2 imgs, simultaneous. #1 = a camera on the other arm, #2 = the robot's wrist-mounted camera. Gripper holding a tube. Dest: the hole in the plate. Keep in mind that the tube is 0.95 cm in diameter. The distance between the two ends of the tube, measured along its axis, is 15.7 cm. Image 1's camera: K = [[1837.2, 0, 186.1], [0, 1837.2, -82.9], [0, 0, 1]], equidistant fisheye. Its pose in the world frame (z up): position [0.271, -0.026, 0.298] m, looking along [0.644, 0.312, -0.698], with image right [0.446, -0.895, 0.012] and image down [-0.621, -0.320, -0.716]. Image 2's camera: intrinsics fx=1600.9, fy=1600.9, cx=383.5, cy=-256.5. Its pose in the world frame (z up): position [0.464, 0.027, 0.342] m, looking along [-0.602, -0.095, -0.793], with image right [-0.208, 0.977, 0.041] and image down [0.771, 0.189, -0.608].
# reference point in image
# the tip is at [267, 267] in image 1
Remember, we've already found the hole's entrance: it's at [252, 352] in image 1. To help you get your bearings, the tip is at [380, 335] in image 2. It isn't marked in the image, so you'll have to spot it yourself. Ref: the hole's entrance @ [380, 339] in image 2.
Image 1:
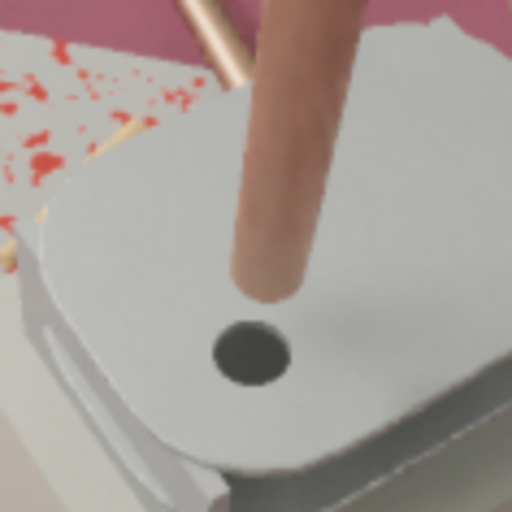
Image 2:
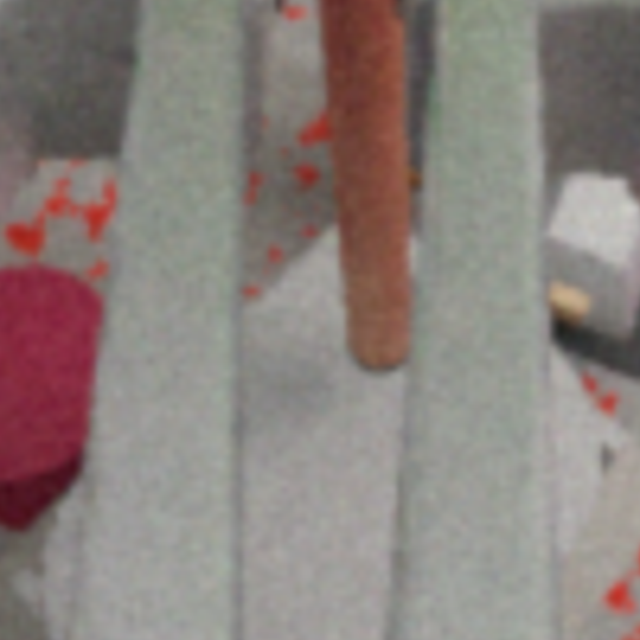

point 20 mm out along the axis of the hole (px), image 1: [258, 264]
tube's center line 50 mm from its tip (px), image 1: [301, 82]
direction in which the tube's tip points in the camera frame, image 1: [-0.03, 0.54, 0.84]
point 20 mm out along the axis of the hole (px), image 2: [385, 295]
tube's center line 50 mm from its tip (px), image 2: [366, 116]
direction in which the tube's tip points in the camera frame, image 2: [0.03, 0.77, 0.64]
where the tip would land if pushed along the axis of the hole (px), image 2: [376, 365]
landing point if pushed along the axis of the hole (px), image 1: [262, 330]
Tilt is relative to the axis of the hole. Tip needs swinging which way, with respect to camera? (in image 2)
Away from the camera.
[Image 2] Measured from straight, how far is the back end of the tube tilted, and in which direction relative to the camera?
12.1°, away from the camera
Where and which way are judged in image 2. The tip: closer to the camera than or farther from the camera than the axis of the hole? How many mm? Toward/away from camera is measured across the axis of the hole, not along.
closer, 4 mm
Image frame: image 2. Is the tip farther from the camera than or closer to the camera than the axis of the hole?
closer
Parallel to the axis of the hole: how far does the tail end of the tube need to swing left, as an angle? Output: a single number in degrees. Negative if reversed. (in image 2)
-5.6
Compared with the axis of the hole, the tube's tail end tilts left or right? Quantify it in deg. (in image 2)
left, 5.6°
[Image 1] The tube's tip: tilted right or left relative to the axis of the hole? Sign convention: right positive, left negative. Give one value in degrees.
-2.0
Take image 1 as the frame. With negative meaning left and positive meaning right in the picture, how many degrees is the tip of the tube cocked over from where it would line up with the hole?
-2.0°
